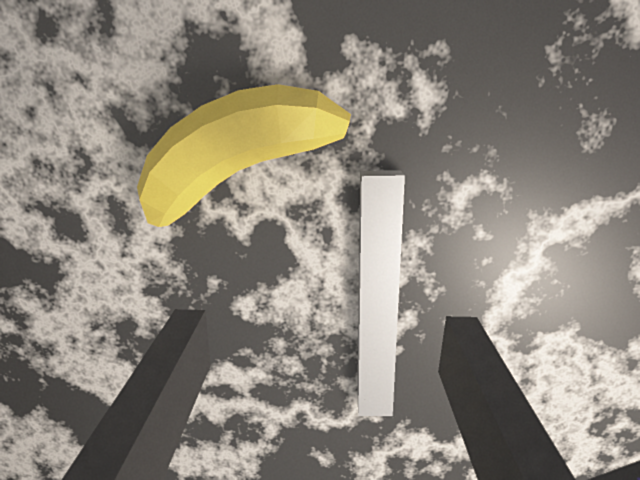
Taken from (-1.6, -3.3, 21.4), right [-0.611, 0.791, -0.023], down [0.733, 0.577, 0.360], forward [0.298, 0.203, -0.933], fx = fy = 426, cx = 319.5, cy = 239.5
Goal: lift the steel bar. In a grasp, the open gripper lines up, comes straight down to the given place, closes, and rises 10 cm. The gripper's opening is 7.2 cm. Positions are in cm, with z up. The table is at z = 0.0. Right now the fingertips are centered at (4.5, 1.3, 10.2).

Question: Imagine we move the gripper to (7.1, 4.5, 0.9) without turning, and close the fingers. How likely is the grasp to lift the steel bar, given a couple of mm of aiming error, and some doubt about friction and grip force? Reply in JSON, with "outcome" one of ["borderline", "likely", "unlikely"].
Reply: {"outcome": "borderline"}

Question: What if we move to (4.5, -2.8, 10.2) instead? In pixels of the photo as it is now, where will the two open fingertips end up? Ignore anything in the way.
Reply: (89, 261) and (336, 267)

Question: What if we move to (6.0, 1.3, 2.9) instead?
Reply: (232, 270) and (382, 274)

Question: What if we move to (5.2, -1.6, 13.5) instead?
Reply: (49, 370) and (362, 379)

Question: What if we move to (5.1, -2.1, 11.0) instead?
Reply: (86, 303) and (343, 310)

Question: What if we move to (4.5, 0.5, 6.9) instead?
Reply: (214, 276) and (404, 281)

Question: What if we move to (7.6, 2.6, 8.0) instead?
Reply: (209, 376) and (396, 381)
